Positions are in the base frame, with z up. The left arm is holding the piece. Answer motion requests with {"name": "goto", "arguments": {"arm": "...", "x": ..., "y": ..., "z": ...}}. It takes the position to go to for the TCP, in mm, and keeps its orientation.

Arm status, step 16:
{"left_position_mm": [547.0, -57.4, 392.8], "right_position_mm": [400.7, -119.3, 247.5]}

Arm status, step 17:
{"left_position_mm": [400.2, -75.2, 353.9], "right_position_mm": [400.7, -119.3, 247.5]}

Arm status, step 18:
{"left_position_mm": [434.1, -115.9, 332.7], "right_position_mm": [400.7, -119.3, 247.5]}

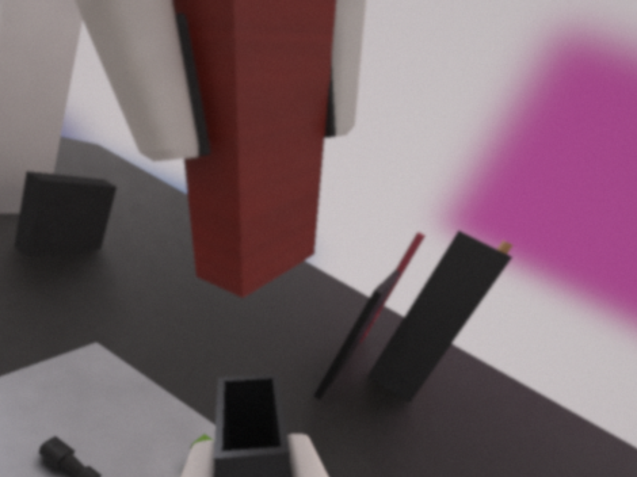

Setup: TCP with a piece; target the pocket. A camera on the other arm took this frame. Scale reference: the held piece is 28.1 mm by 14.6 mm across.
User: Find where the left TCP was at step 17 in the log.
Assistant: [400.2, -75.2, 353.9]
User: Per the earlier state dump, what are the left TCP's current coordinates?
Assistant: [434.1, -115.9, 332.7]
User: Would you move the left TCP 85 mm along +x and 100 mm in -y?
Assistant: {"name": "goto", "arguments": {"arm": "left", "x": 519.1, "y": -215.9, "z": 332.7}}
